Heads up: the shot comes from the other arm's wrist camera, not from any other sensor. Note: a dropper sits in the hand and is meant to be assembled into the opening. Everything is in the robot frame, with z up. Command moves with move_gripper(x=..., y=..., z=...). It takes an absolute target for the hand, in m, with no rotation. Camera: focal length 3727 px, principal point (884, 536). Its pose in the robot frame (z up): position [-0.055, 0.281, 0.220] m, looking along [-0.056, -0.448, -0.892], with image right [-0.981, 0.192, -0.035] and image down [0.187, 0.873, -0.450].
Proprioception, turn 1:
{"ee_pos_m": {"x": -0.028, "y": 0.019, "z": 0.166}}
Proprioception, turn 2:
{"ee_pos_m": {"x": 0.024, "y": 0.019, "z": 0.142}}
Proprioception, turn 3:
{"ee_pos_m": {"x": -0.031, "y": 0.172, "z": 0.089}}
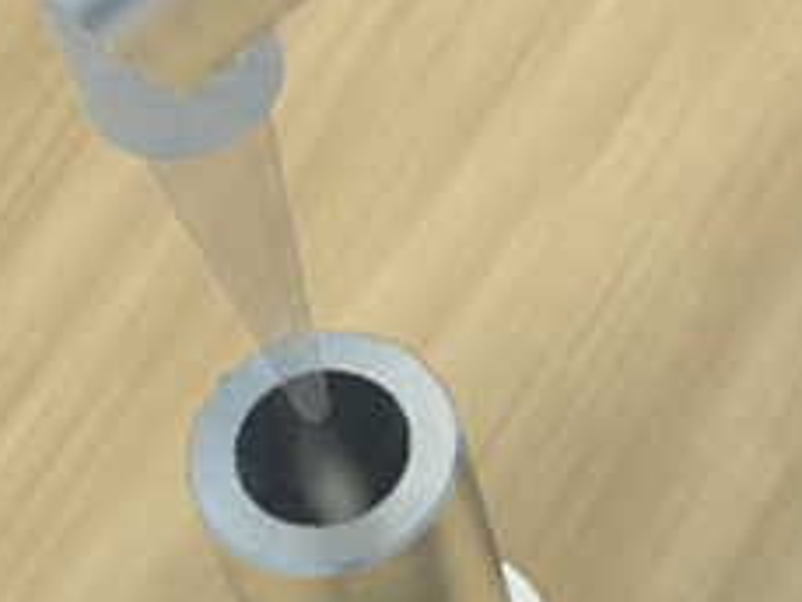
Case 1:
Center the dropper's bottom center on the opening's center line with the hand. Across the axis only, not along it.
move_gripper(x=-0.031, y=0.173, z=0.089)

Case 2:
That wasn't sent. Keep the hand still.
move_gripper(x=-0.031, y=0.172, z=0.089)

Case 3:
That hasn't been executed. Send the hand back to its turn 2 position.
move_gripper(x=0.024, y=0.019, z=0.142)
